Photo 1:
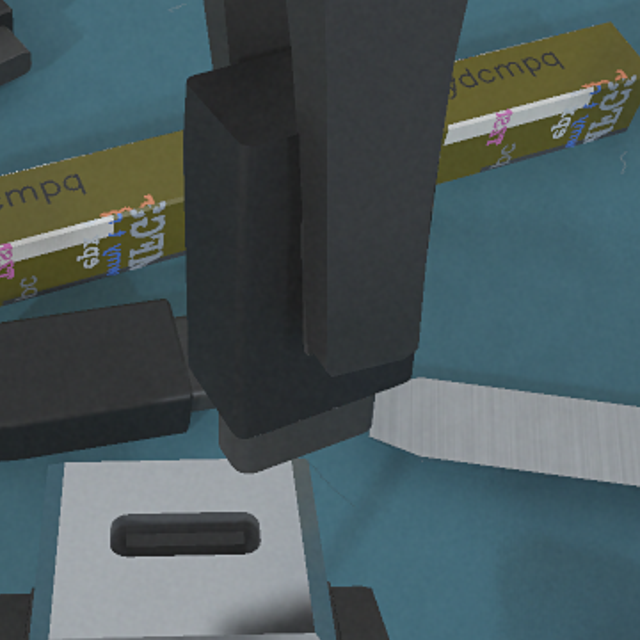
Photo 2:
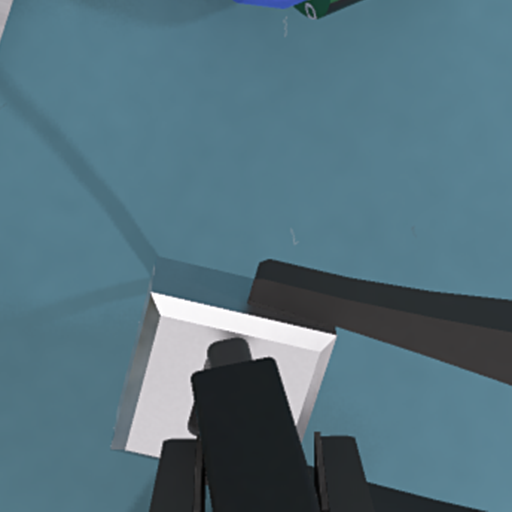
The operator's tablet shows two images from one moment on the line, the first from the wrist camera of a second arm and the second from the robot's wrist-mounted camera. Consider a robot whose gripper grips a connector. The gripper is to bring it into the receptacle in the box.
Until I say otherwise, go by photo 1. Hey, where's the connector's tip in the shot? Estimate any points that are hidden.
(295, 433)
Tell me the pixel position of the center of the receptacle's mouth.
(185, 533)
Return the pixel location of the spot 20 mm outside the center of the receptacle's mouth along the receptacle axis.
(182, 385)
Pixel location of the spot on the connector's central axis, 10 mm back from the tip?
(299, 363)
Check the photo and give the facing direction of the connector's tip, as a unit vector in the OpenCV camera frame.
[0.03, 0.78, 0.62]
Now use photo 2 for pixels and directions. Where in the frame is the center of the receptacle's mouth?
(215, 397)
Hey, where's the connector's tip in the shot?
(233, 383)
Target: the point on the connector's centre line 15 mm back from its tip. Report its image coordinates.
(248, 446)
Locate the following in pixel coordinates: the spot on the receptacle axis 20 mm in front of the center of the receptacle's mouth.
(213, 473)
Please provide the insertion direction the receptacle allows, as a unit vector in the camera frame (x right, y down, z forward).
[0.02, -0.34, 0.94]
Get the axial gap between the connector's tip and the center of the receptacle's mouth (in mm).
13.6
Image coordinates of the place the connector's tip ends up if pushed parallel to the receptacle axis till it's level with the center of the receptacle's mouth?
(233, 337)
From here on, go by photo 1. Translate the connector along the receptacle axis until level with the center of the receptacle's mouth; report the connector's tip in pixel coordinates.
(292, 531)
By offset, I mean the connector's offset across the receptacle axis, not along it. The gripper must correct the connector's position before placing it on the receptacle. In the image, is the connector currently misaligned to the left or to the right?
To the right
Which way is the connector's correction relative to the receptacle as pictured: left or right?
Left
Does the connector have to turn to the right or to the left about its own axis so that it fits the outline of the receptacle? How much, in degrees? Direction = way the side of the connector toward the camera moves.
23° left
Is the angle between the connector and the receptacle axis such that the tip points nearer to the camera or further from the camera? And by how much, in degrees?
8° further
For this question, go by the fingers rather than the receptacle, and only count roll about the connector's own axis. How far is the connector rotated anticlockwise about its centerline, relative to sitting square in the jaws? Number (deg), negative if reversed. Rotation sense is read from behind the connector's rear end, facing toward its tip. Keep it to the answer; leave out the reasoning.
7
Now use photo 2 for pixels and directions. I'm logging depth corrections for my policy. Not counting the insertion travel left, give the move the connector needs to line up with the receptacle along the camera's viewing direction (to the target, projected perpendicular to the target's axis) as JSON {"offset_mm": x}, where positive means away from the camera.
{"offset_mm": 11.2}
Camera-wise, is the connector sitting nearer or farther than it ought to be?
nearer
